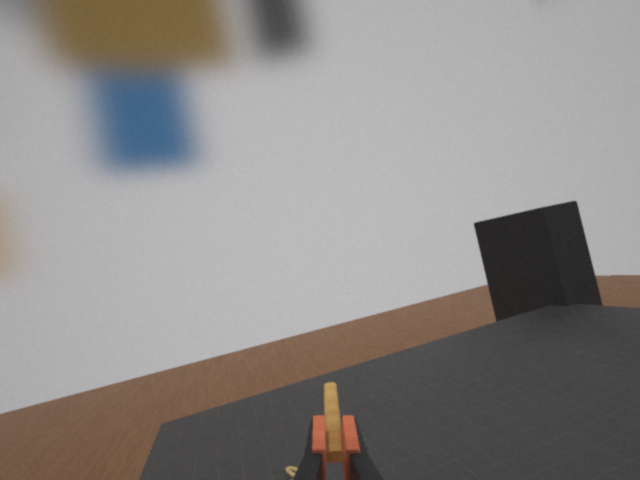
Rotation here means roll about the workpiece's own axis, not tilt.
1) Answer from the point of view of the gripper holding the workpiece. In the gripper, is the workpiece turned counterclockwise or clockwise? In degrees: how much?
counterclockwise, 7°
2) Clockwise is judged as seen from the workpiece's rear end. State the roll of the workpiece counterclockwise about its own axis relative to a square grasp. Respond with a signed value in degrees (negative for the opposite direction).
7
